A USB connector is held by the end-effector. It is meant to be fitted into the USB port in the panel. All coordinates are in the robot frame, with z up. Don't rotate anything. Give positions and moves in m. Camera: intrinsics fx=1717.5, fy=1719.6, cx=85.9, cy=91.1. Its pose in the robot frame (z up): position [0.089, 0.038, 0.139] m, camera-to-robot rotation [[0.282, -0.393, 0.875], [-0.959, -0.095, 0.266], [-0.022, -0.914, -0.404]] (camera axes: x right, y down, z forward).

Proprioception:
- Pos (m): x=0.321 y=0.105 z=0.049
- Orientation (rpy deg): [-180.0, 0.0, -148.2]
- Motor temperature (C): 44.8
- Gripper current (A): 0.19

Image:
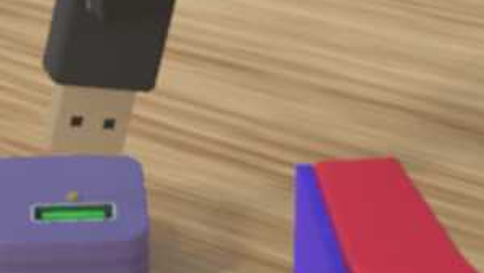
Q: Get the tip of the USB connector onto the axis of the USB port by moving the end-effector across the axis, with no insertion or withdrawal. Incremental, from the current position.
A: x=-0.002 y=0.001 z=0.000
